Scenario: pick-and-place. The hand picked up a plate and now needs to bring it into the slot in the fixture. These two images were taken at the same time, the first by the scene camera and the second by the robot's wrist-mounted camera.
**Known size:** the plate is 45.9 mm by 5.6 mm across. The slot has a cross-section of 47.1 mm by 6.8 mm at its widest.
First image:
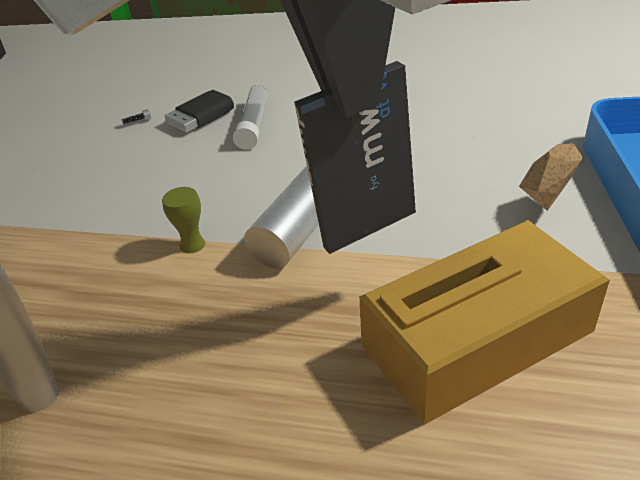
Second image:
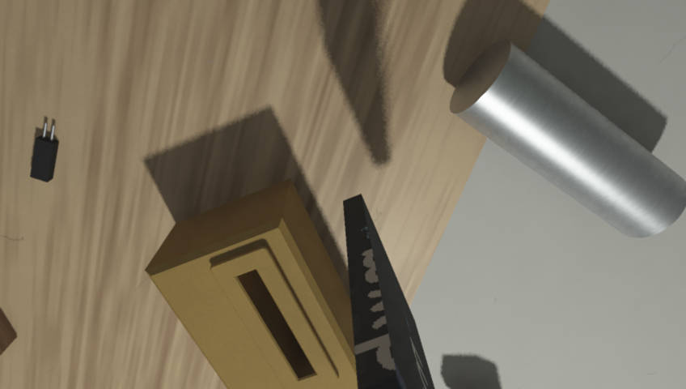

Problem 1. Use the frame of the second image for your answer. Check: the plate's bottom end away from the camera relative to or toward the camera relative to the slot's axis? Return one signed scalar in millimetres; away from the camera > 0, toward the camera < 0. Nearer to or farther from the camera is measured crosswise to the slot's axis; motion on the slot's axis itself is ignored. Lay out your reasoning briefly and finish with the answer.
The second image: leading end at (380, 263), slot at (278, 328)
The first image: leading end at (370, 230), slot at (451, 281)
Let g be the gap along the axis, d the offset away from the second image's camera, and s the offset to the right in the second image
s ≈ 31.9 mm
In the second image it looks -21.9 mm out along the axis: 0.65 g + 0.75 d - 0.11 s = -21.9
In the first image it looks -37.7 mm across the axis (right is positive): 0.96 d - 0.29 s = -37.7
Solving: g = 5.9 mm, d = -29.6 mm
Final answer: -29.6

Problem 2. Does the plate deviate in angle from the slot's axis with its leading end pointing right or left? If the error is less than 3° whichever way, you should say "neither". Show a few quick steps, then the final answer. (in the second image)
Leading end at (380, 263)
30 mm back along its center line: (393, 323)
If it were straight, that would be at (392, 331)
The difference has a component of 0.5 px right
At about 4.17 px/mm, that's 0.5 / 4.17 = 0.1 mm
Its rear end leans asin(0.1 / 30) = 0° that way
Final answer: neither

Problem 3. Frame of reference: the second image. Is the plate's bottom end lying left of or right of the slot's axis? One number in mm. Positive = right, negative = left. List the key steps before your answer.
Leading end at (380, 263), slot at (278, 328)
Gap along the axis ≈ 6.3 mm
Pushed straight in, it lands at (378, 252)
Its miss has a component of 98.9 px right
Scale that way ≈ 3.1 px/mm
Offset = 98.9 / 3.1 = 31.9 mm
Final answer: 31.9

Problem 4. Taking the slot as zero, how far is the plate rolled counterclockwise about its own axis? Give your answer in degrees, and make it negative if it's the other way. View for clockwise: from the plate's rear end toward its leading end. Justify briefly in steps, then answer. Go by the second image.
Across its leading end, its midline runs from (371, 266) to (389, 260)
Matched to the slot, that would run from (371, 266) to (389, 260)
So it's rolled about 0°
Final answer: 0

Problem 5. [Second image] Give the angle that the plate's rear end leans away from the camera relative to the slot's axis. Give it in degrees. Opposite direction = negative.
-4

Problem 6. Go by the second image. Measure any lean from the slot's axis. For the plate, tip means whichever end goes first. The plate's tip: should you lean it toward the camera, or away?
toward
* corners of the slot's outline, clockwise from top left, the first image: (400, 298), (490, 256), (501, 265), (410, 308)
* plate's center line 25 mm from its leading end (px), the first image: (364, 185)
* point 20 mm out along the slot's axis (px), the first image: (454, 245)
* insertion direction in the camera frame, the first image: [0.08, 0.76, 0.64]
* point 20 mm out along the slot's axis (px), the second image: (271, 374)
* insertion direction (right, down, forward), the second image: [-0.03, -0.40, 0.91]
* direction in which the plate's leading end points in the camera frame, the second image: [-0.04, -0.33, 0.94]
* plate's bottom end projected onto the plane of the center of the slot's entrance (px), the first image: (370, 240)
